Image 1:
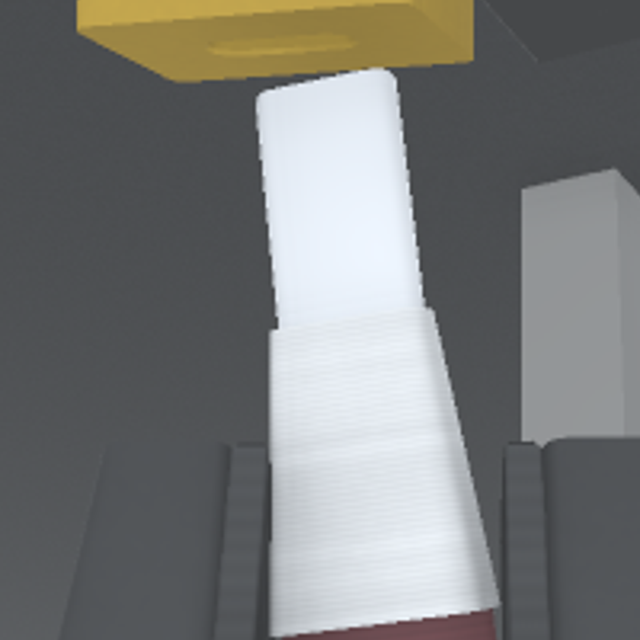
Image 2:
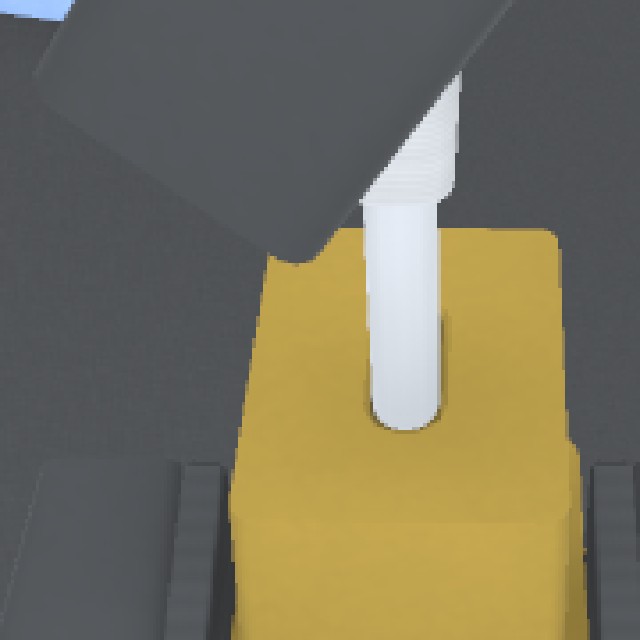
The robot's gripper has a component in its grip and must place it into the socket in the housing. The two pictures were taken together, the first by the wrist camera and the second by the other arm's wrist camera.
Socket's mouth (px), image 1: (281, 45)
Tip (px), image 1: (324, 84)
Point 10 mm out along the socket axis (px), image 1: (278, 213)
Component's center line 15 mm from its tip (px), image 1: (353, 342)
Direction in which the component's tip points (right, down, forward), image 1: [-0.13, -0.95, 0.28]
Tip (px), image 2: (407, 358)
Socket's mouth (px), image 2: (407, 360)
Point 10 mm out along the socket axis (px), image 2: (404, 186)
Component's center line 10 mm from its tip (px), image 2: (401, 196)
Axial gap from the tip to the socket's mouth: 0.26 cm
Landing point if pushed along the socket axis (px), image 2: (407, 401)
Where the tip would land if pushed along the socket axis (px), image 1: (325, 41)

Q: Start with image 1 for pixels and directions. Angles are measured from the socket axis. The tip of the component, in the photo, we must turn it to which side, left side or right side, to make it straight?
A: right

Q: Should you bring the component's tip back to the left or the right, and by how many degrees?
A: The right, 7°

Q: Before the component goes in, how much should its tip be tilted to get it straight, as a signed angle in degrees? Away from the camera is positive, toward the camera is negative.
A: -2°

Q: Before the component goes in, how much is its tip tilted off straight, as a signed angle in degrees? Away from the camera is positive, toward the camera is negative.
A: +2°

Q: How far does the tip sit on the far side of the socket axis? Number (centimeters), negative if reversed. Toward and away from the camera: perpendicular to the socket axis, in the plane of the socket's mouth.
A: -0.11

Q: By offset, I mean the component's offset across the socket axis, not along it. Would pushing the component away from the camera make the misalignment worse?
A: No

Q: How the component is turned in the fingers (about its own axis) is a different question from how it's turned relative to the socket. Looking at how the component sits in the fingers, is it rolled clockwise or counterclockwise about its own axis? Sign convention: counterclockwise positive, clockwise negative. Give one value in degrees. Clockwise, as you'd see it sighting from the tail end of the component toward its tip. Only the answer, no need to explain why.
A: +17
